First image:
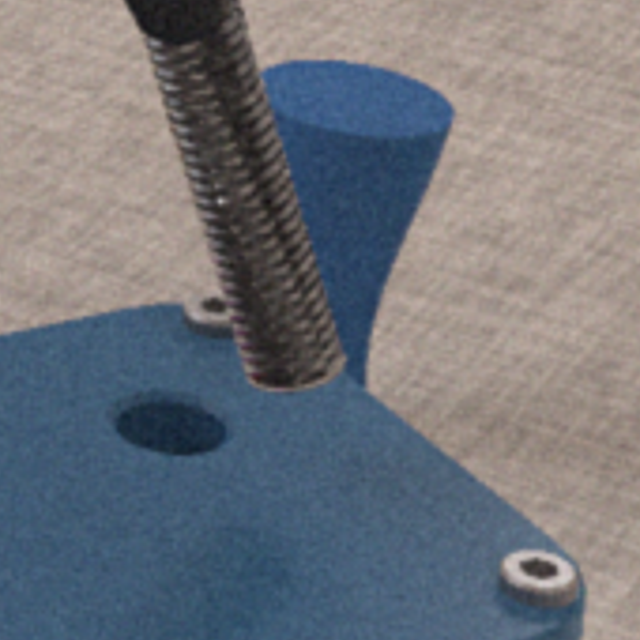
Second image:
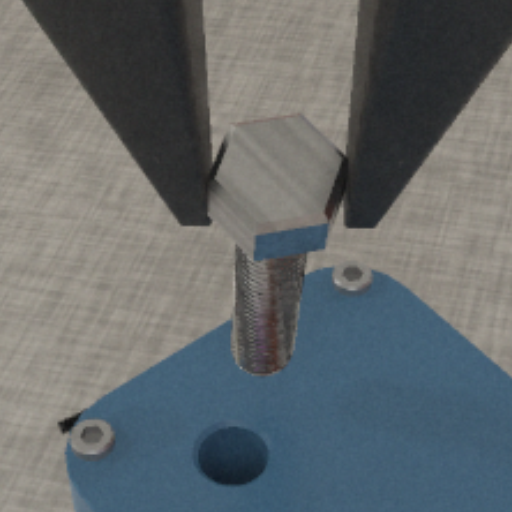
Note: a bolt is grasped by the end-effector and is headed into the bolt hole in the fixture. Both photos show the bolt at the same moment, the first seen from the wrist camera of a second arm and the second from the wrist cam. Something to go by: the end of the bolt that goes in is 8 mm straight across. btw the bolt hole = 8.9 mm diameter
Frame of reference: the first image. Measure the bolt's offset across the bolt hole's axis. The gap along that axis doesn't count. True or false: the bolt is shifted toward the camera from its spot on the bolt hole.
True
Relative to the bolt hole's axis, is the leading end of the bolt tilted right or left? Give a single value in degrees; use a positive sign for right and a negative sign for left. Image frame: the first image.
+17
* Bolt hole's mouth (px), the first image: (171, 422)
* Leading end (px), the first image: (296, 370)
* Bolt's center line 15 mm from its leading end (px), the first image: (247, 207)
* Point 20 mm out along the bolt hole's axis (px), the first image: (180, 207)
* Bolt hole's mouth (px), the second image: (233, 452)
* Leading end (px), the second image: (262, 348)
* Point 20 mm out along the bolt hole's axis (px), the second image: (230, 351)
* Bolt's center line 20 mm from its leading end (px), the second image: (268, 280)
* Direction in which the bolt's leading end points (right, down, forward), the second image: [-0.07, 0.44, 0.89]
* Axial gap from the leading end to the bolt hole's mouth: 9 mm
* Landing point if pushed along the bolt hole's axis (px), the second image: (262, 390)
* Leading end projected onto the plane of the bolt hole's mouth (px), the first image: (291, 463)
